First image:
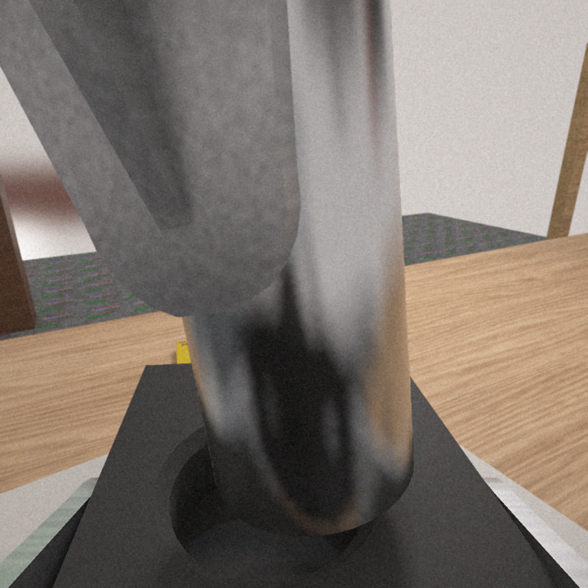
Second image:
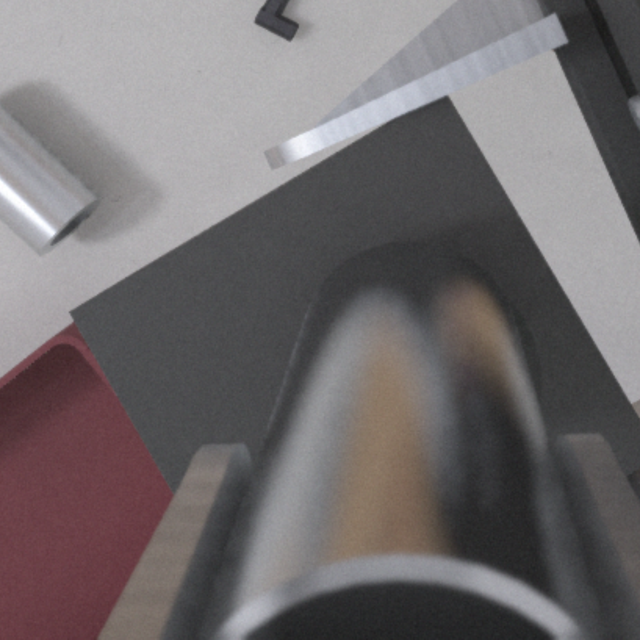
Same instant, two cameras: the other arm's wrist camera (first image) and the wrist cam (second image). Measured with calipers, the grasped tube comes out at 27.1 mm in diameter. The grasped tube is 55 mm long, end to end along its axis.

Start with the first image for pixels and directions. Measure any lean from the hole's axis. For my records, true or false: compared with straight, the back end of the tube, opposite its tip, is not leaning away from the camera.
False

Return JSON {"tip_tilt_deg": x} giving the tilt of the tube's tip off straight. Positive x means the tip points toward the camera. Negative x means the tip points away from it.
{"tip_tilt_deg": 5}

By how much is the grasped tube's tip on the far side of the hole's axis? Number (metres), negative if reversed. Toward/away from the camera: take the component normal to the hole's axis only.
-0.0014

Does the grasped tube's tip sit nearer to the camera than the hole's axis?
yes

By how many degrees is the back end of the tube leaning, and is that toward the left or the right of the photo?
8°, toward the left.

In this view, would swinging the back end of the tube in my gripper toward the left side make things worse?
Yes

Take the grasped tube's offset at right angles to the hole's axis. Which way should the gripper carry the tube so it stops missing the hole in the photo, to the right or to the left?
It should carry it to the left.

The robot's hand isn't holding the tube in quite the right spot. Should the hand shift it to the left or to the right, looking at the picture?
It should shift it to the left.
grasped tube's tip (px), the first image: x=313, y=455
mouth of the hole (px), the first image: x=268, y=476
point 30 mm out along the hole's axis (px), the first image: x=266, y=282
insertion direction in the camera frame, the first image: [-0.01, 0.94, 0.35]
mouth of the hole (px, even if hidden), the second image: x=418, y=383
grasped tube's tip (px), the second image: x=409, y=346
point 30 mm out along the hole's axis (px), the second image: x=427, y=492
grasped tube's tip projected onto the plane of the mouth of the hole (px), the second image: x=408, y=334
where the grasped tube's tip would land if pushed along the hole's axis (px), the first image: x=312, y=484
